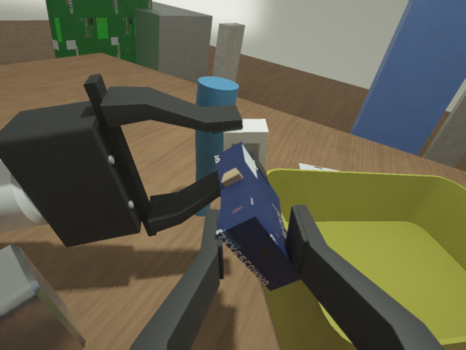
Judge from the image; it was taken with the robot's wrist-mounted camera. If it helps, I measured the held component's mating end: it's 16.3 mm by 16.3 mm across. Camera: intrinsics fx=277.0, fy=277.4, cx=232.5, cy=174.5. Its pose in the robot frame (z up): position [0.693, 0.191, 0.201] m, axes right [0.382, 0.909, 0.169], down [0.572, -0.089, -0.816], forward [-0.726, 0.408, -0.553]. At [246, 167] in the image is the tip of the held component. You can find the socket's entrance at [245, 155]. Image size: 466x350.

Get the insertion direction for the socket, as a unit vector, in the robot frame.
[-0.93, 0.35, 0.05]
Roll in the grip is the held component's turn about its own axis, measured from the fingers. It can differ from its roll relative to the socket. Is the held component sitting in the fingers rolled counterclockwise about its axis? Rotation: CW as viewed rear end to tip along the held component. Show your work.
Across its tip, its midline runs from [235, 173] to [258, 160]
Square in the fingers, that would run from [233, 167] to [260, 166]
So it's rolled about 31° counterclockwise
So: Yes
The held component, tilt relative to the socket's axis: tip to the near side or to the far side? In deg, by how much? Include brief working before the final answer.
If it were straight, the held component would be seen about 36° from end-on
It's seen about 35° from end-on
Its rear end leans 36 - 35 = 1° to the near side, so its tip points to the far side
So: 1 deg to the far side
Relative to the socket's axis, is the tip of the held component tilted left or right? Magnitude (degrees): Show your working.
Tip at [246, 167]
50 mm back along its center line: [259, 233]
If it were straight, that would be at [254, 236]
The difference has a component of 5.1 px right
At about 2.37 px/mm, that's 5.1 / 2.37 = 2.2 mm
Its rear end leans asin(2.2 / 50) = 3° that way, so its tip points left
So: 3 deg left
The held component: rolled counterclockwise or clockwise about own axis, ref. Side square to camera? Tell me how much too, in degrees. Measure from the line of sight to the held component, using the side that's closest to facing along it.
20 deg counterclockwise
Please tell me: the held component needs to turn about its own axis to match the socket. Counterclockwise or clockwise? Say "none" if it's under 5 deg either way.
Clockwise
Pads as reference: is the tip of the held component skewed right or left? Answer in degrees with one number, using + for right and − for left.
0
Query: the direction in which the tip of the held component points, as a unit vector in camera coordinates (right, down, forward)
[-0.06, -0.58, 0.81]
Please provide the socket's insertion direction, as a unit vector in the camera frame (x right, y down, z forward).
[-0.02, -0.61, 0.79]
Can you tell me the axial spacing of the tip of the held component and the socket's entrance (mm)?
12.0
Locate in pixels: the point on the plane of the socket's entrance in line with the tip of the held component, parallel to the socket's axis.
[245, 155]
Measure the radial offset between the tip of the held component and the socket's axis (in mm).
0.0
